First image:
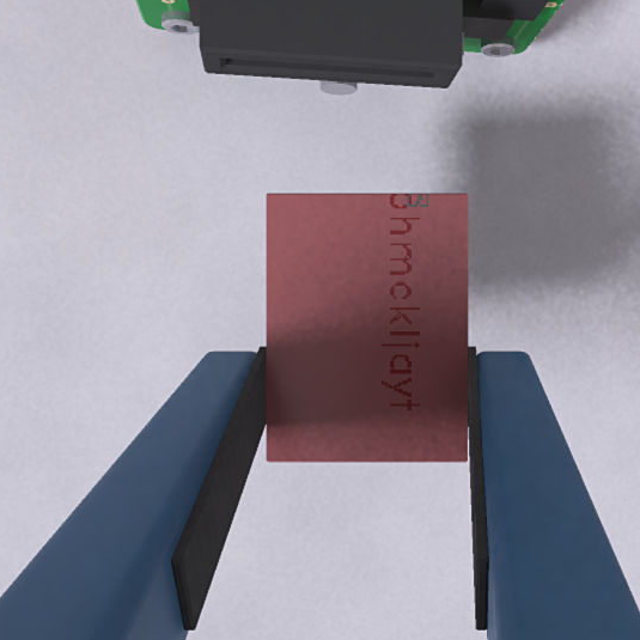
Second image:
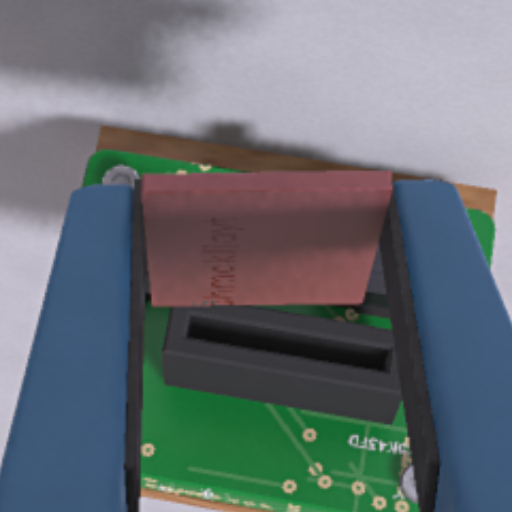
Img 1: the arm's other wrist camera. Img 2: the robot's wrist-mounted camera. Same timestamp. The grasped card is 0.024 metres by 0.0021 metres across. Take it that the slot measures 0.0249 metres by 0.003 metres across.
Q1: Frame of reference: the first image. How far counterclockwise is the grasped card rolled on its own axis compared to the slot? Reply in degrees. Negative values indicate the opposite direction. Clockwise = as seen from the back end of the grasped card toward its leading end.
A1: 11
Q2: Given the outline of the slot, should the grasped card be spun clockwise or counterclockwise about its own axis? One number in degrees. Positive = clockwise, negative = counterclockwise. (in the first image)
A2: 11
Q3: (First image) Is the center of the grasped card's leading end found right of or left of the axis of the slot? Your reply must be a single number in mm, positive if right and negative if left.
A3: 4
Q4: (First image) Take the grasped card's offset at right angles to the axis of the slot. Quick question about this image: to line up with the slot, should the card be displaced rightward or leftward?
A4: It should be displaced leftward.
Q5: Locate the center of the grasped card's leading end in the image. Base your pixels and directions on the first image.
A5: [367, 194]
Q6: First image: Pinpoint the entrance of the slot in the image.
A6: [332, 71]
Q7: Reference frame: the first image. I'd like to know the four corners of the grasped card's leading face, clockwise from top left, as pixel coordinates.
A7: [265, 192], [468, 192], [467, 196], [269, 196]
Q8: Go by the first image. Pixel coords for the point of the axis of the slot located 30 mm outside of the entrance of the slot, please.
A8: [332, 323]
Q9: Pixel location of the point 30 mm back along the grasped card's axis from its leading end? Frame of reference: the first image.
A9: [367, 444]
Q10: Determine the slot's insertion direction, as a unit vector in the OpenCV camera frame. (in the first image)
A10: [0.00, -1.00, -0.01]
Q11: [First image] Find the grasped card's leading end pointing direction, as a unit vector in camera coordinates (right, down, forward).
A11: [0.00, -1.00, -0.01]
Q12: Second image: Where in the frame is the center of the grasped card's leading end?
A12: [256, 296]
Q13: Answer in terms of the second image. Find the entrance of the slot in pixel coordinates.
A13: [287, 342]
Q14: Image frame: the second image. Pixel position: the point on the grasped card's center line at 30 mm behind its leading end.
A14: [265, 189]
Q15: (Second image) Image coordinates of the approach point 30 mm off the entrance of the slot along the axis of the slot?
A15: [300, 251]
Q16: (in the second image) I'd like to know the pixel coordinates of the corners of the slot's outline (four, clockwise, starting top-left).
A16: [190, 313], [389, 348], [386, 370], [185, 336]
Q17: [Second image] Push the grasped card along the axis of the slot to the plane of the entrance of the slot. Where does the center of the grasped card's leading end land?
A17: [253, 337]
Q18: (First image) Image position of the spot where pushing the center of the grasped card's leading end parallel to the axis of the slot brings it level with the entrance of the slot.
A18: [367, 73]
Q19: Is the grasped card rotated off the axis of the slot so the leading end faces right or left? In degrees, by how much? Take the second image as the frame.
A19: 0 degrees
